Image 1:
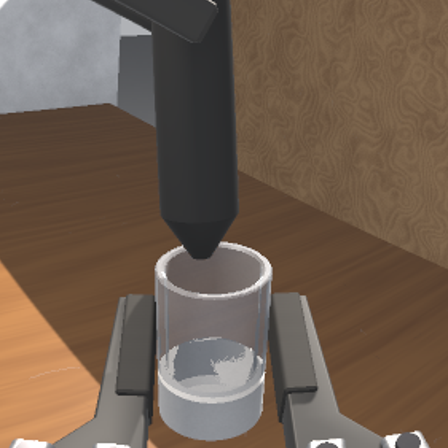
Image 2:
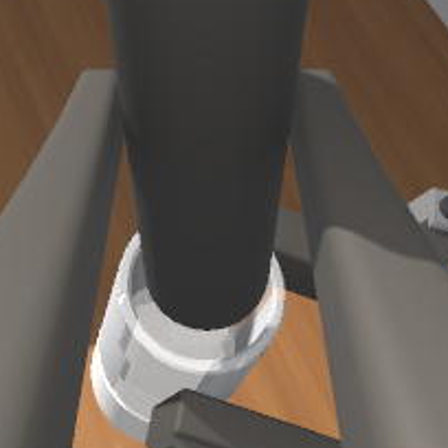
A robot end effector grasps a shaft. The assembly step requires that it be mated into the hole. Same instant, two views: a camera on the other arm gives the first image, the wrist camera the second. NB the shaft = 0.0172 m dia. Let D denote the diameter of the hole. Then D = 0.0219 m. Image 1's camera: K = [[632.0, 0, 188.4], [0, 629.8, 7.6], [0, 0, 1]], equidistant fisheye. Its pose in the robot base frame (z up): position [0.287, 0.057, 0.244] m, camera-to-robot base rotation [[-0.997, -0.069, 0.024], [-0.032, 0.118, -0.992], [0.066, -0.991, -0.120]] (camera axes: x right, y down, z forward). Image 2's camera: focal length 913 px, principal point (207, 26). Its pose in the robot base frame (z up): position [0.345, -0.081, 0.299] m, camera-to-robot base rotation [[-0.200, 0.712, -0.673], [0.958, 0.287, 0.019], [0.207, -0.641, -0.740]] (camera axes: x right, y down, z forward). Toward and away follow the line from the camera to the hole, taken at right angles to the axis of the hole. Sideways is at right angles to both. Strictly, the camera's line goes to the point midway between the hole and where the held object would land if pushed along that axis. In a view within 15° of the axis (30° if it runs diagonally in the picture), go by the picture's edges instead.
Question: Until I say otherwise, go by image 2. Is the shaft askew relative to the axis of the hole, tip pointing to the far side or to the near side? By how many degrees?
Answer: Far side, 5°

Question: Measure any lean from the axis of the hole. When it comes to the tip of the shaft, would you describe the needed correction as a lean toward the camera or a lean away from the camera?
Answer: Toward

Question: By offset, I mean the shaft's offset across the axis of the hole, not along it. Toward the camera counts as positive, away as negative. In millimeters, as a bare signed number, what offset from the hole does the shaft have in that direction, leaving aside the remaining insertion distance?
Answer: 2

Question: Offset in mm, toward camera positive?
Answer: 2 mm

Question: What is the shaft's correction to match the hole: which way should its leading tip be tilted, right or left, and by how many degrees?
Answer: Left, 10 degrees

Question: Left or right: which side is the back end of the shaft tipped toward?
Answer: Left
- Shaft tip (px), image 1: (201, 256)
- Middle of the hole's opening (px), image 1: (213, 267)
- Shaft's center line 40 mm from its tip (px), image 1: (193, 77)
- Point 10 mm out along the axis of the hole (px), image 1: (214, 228)
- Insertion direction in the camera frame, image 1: [0.00, 0.99, 0.12]
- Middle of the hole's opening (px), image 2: (203, 285)
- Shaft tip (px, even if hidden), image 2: (207, 295)
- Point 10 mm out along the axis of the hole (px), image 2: (216, 258)
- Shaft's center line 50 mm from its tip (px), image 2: (207, 118)
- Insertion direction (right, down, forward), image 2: [-0.19, 0.59, 0.78]
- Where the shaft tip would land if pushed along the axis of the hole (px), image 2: (203, 302)
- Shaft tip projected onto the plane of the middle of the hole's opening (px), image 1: (201, 268)

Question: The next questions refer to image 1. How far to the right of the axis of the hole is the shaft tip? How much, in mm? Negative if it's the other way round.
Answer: -3

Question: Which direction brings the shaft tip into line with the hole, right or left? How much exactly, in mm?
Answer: Right, 3 mm
